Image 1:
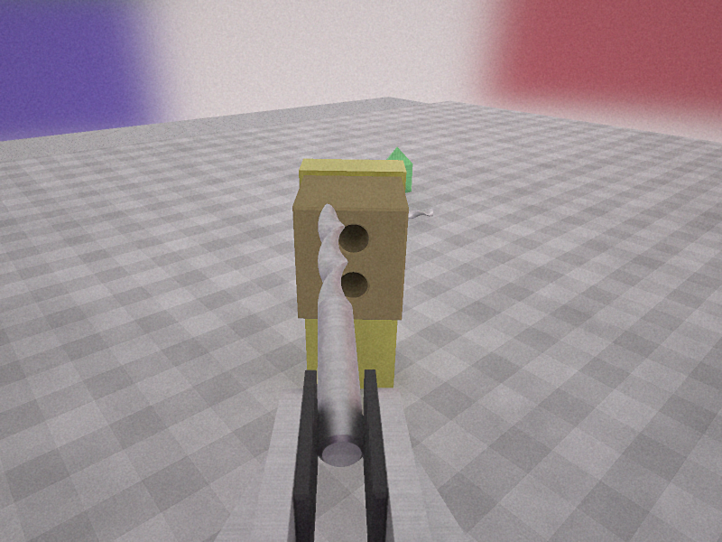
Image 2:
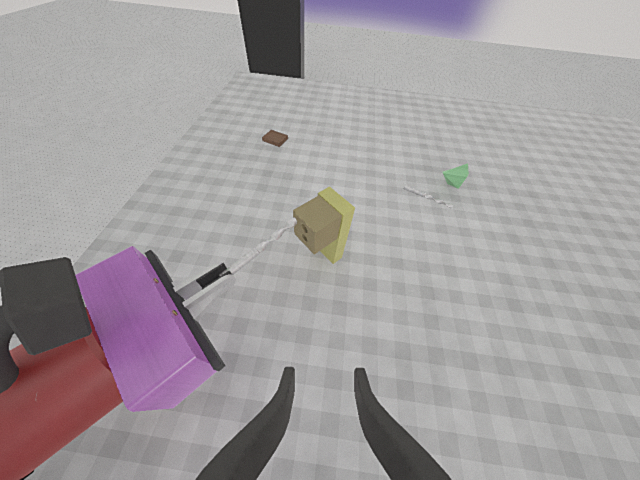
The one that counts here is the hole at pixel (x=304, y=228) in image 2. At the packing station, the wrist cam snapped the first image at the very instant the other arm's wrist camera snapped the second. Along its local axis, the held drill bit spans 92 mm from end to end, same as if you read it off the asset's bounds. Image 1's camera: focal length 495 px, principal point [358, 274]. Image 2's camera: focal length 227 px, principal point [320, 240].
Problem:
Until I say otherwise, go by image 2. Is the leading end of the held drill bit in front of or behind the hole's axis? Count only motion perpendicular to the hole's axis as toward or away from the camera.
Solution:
in front
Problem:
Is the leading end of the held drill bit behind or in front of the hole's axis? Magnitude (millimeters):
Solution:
5.2 mm in front
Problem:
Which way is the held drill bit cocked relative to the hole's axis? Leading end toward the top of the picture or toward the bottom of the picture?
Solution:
up
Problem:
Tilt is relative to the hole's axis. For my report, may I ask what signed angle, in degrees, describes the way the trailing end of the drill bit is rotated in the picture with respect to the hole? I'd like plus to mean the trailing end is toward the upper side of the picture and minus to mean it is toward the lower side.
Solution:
-6.6°
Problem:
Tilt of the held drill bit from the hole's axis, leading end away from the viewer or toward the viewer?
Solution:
toward
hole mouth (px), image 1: [353, 239]
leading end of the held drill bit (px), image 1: [330, 215]
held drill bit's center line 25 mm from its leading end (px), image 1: [332, 254]
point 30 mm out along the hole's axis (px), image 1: [352, 280]
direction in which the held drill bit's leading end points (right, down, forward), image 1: [-0.07, -0.54, 0.84]
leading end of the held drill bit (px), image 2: [295, 220]
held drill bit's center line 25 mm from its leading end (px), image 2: [277, 234]
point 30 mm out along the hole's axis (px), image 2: [281, 242]
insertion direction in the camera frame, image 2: [0.76, -0.51, 0.40]
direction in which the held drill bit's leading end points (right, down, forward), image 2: [0.71, -0.61, 0.35]
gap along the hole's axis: 5.5 mm
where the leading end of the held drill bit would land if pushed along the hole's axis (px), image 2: [299, 217]
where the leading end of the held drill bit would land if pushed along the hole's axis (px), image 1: [331, 209]
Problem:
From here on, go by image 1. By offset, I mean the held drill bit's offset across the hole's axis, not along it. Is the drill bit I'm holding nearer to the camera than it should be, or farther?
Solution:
It's nearer than it should be.
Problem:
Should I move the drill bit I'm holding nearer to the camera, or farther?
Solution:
I should move it farther.
